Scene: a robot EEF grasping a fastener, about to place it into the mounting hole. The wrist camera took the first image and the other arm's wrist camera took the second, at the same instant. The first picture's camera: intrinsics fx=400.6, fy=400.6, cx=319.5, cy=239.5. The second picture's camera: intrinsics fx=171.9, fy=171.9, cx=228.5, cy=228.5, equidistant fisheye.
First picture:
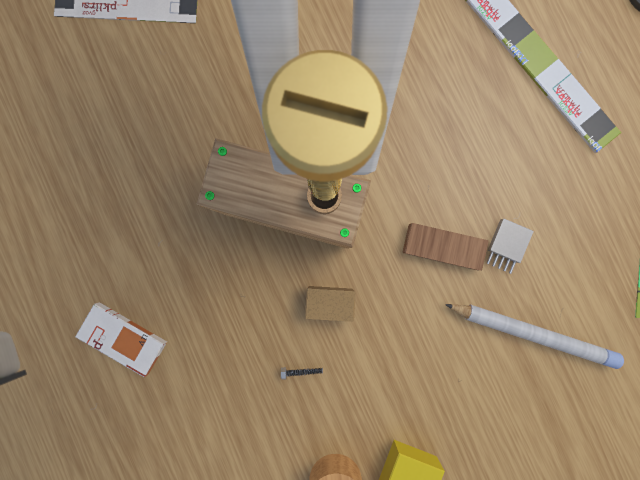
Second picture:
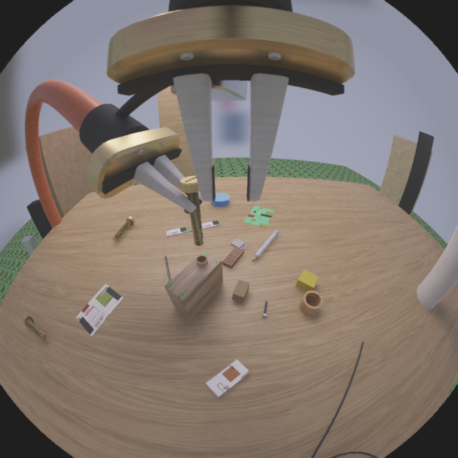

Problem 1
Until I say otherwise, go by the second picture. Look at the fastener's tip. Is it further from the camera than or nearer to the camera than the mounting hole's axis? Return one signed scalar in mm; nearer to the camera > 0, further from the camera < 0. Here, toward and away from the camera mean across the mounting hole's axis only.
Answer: 0.0

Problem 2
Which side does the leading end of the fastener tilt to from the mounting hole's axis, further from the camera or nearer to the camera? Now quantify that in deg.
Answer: 0.2 degrees nearer

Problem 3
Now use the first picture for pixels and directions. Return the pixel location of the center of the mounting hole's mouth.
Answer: (324, 195)

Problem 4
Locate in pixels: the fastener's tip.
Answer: (324, 185)

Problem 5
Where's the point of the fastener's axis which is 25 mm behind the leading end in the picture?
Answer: (324, 170)

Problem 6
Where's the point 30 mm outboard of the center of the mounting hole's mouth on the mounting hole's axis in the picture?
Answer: (324, 183)

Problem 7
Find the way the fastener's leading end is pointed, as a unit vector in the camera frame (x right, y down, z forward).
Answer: [0.01, 0.04, 1.00]

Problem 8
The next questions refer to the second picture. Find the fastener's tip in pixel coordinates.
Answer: (199, 243)

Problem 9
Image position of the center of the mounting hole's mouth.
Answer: (201, 259)

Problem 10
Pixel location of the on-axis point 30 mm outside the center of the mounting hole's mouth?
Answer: (199, 241)

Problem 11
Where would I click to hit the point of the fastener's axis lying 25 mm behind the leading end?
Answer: (196, 225)

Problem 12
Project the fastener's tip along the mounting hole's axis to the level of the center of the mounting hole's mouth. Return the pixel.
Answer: (201, 259)

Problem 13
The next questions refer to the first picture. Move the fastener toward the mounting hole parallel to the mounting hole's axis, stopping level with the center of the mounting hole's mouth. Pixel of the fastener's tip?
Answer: (324, 195)
